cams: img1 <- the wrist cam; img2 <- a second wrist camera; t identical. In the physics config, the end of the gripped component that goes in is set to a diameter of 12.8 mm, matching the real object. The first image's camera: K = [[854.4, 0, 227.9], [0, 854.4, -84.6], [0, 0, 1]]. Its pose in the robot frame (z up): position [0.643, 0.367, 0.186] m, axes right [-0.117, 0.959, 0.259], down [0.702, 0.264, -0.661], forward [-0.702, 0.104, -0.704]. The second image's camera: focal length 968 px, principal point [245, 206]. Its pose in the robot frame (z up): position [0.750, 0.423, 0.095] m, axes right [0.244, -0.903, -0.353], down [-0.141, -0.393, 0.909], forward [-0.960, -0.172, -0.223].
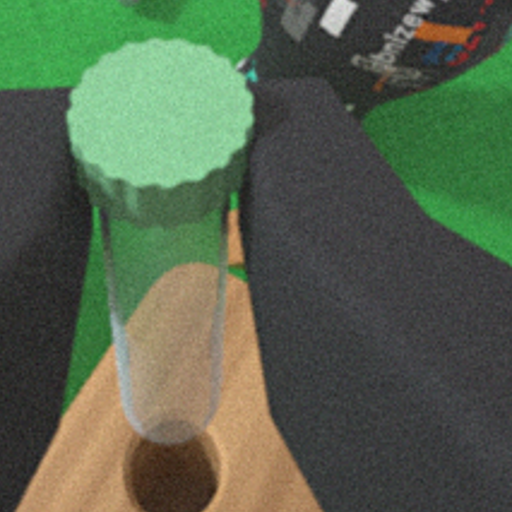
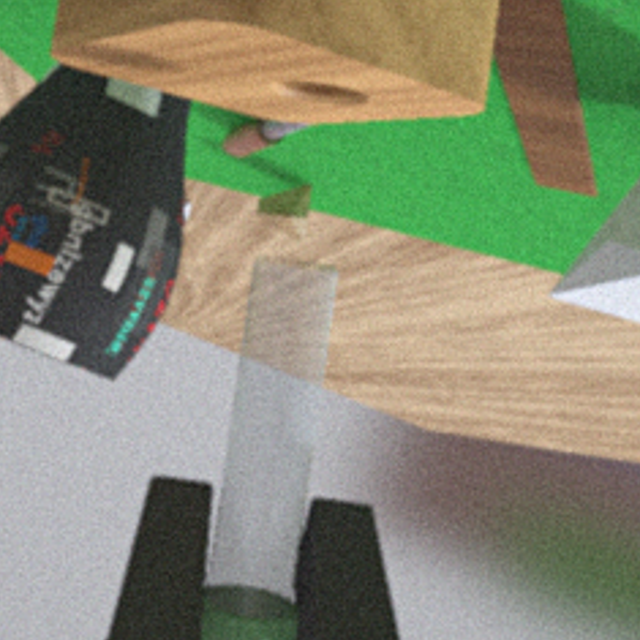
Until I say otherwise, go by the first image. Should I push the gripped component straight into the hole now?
Yes. It's lined up and straight, so slide it straight in.
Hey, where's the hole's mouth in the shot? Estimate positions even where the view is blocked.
[175, 467]
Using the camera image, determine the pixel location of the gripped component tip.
[171, 392]
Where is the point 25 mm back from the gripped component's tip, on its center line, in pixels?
[167, 294]
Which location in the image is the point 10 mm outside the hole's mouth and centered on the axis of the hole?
[174, 440]
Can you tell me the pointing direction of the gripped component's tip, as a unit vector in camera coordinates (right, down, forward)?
[-0.03, 0.78, 0.63]
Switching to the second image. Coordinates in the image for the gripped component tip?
[296, 261]
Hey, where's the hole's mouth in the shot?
[318, 93]
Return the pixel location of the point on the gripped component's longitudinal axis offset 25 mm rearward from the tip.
[273, 426]
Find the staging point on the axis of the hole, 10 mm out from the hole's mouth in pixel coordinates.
[309, 157]
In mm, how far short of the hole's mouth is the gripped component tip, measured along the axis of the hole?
26 mm
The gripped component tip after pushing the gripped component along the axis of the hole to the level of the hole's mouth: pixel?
[320, 93]
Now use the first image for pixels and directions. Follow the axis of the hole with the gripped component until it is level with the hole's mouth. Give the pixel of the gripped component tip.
[173, 467]
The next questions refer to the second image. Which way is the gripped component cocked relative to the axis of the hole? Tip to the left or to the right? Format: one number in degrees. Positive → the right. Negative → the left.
0
